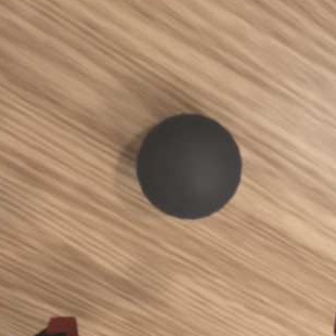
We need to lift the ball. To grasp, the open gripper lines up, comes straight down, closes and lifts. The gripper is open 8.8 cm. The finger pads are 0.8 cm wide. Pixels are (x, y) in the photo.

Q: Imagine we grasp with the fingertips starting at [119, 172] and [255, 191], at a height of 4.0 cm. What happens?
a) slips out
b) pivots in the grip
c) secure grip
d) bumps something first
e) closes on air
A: c
